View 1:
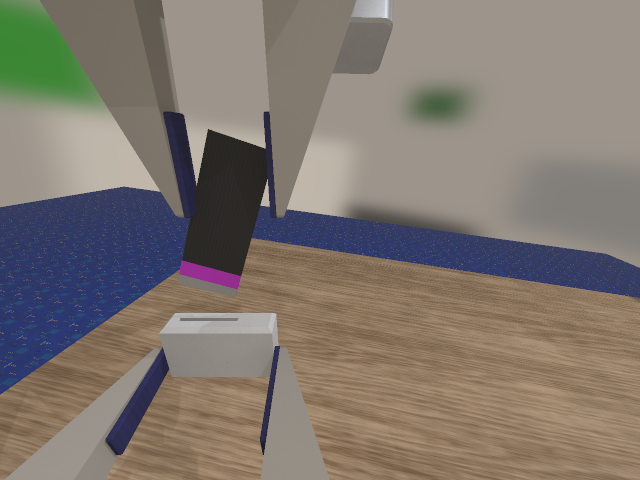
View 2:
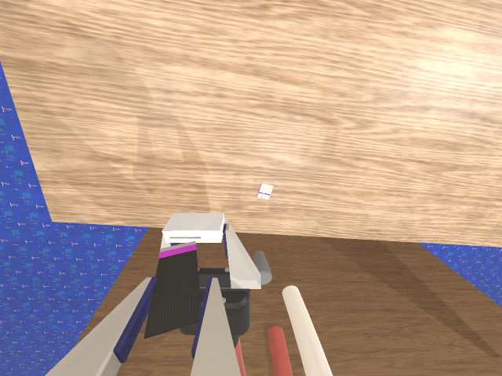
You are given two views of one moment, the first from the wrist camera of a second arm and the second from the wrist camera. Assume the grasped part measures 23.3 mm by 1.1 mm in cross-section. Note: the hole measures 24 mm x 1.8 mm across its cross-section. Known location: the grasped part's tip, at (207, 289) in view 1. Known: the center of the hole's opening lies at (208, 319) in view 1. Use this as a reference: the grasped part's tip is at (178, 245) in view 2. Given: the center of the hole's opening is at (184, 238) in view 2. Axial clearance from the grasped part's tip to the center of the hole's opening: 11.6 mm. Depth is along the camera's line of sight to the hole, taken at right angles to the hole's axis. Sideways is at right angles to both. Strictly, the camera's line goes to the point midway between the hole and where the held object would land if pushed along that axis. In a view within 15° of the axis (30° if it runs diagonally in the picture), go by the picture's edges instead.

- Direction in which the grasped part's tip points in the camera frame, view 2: [-0.28, -0.31, 0.91]
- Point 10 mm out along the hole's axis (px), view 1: (204, 298)
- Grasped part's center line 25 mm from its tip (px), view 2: (177, 270)
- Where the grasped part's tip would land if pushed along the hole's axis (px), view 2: (183, 234)
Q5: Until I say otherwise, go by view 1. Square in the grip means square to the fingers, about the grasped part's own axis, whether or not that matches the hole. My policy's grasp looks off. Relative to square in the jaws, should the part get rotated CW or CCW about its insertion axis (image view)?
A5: CW
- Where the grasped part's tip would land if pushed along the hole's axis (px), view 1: (211, 313)
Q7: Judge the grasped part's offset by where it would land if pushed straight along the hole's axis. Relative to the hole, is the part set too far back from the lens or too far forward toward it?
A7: Too far back from the lens, 3.3 mm.
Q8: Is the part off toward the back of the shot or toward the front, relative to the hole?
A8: Toward the back
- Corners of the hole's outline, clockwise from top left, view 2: (168, 237), (200, 237), (200, 238), (169, 238)
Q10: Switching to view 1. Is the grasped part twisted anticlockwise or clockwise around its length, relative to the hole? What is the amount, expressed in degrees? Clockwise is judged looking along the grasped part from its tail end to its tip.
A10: 2° anticlockwise
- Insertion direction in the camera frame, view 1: [0.00, 0.93, 0.38]
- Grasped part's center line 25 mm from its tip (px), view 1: (220, 233)
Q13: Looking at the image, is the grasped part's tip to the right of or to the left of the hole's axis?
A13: Right
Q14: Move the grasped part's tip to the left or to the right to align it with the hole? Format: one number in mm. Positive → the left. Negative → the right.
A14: +1.7
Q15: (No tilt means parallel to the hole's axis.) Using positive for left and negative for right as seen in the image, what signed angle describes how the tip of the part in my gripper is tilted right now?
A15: 19°
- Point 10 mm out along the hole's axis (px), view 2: (180, 247)
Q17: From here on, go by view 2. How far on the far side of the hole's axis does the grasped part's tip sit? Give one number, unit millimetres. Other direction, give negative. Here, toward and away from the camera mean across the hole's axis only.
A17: -3.2
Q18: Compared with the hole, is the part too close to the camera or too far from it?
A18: Too close
